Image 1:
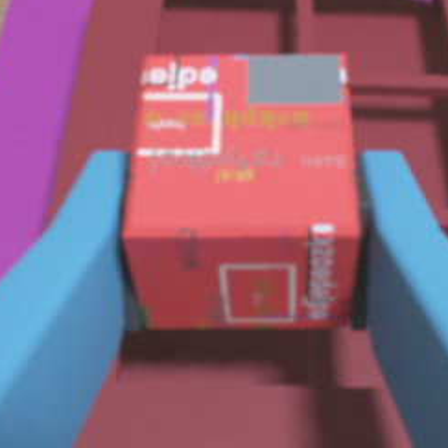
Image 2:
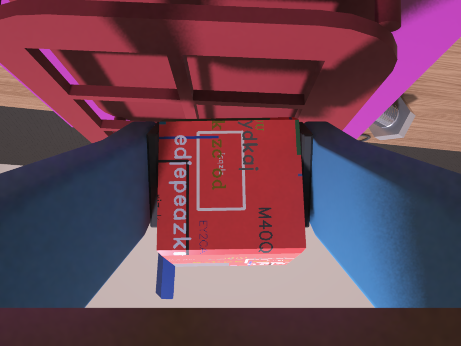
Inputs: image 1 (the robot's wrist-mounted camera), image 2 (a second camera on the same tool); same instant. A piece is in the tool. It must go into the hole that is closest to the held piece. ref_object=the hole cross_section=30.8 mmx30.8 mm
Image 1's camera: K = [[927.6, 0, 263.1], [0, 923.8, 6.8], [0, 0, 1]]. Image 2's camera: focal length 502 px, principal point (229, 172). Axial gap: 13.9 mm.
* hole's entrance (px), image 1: (217, 295)
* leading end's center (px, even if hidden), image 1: (248, 239)
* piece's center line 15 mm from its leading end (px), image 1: (245, 190)
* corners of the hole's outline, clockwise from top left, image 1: (135, 216), (305, 221), (312, 386), (115, 382)
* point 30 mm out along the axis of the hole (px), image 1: (220, 188)
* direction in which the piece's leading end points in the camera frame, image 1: [0.02, 0.68, 0.73]
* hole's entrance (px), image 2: (250, 83)
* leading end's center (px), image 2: (229, 139)
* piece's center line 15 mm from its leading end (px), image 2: (230, 199)
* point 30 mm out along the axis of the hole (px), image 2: (246, 204)
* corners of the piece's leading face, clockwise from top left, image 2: (164, 119), (293, 117), (280, 155), (177, 156)
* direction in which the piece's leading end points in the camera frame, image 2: [-0.02, -0.97, 0.26]
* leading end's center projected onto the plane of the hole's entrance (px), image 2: (231, 85)
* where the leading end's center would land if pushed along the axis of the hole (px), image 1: (245, 285)
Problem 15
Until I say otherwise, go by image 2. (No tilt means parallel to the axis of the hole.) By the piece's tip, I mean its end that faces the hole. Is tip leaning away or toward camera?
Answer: away
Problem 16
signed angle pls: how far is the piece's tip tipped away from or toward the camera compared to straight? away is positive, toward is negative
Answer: +5°
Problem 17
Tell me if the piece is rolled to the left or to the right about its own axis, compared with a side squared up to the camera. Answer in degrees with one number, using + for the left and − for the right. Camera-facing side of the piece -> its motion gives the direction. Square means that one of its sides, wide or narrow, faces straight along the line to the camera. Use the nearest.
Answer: 0
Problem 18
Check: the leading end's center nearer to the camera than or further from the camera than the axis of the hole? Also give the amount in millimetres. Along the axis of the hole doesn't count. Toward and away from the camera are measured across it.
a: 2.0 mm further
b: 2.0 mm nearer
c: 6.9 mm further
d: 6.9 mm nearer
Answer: a
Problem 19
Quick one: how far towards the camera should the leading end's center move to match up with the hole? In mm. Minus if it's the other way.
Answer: 2.0
